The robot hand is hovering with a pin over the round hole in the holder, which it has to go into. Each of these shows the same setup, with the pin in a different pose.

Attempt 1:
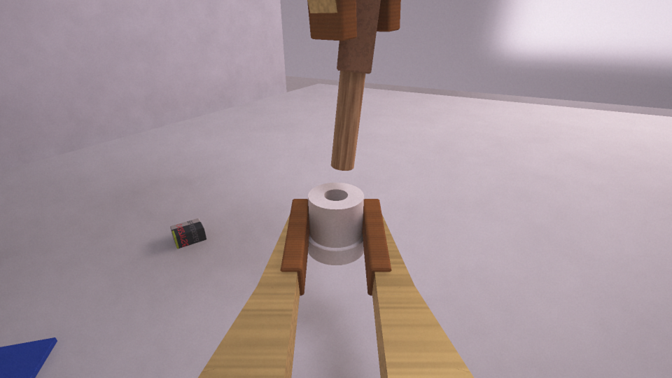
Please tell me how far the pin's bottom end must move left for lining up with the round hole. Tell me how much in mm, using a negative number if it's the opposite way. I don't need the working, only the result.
+2.3
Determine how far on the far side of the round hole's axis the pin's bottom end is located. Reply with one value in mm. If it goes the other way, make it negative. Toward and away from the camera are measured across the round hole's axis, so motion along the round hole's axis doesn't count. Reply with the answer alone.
+0.7
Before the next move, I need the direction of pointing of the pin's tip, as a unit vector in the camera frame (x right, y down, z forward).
[-0.10, 0.93, 0.36]

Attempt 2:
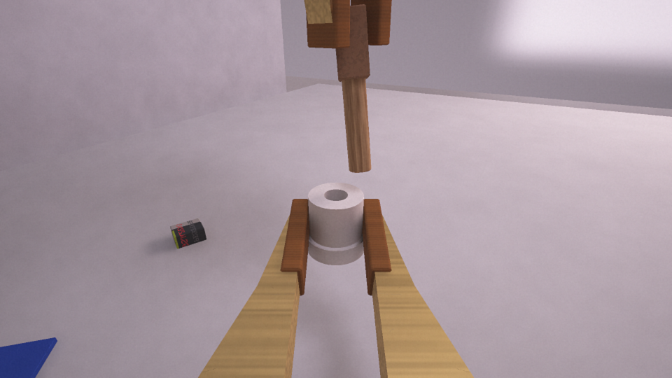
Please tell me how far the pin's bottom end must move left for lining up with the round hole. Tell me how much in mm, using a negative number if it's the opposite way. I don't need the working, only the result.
+8.9
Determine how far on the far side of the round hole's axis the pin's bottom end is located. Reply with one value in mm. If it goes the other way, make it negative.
+4.6
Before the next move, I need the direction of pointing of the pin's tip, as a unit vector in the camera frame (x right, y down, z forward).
[0.09, 0.96, 0.25]

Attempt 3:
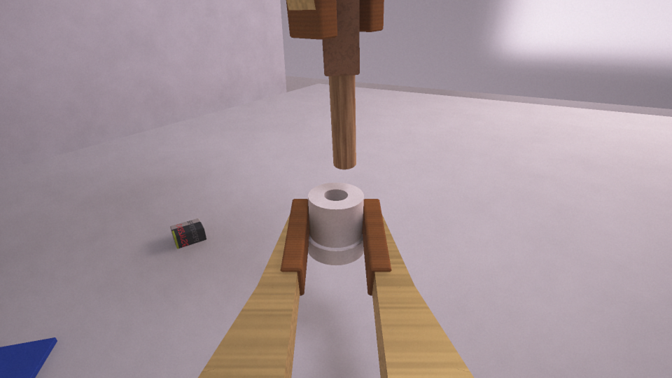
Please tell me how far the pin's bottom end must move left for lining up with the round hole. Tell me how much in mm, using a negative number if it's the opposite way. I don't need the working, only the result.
+3.2
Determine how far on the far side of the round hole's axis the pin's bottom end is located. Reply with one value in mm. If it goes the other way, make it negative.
+3.2
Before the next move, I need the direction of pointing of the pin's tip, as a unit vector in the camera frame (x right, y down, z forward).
[0.04, 0.86, 0.51]
